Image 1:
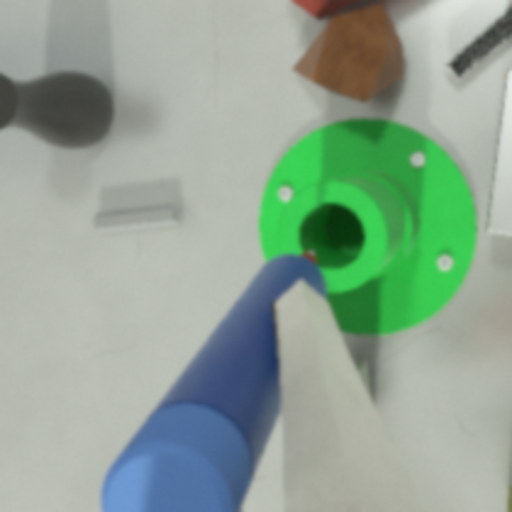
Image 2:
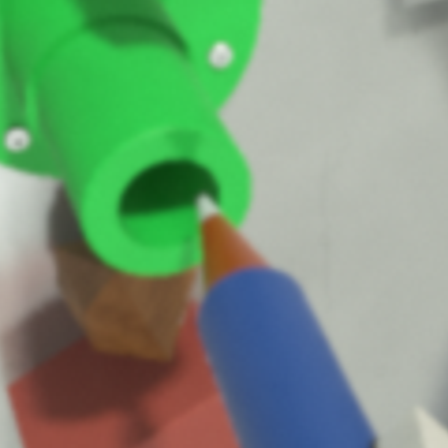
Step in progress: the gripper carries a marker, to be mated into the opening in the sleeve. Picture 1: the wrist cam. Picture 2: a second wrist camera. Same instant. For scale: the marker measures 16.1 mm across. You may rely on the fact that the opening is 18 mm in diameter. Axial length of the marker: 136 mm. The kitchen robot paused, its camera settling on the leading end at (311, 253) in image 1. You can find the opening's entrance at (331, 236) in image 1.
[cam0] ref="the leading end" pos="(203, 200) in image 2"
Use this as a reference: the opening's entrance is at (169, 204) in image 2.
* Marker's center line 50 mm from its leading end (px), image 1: (280, 306)
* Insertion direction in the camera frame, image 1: [0.31, -0.01, 0.95]
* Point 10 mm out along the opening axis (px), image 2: (186, 237)
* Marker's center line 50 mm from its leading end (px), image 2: (276, 372)
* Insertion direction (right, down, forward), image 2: [-0.34, -0.56, 0.76]
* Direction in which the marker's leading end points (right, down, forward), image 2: [-0.25, -0.47, 0.84]
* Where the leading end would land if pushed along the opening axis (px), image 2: (191, 179)
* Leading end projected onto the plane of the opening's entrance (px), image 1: (316, 251)

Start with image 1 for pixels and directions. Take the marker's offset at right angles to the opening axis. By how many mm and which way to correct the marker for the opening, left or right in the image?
4.0 mm right

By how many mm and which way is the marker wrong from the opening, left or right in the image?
4.0 mm left

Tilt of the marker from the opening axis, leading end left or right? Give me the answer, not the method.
Left

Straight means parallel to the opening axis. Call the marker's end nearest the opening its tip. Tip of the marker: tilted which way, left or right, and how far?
5° to the left

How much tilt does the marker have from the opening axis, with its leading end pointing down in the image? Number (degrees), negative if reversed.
-7

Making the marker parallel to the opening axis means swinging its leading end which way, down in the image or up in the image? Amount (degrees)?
Down, 7°

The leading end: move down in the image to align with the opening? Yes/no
No

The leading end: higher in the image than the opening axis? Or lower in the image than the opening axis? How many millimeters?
Lower, 4.2 mm
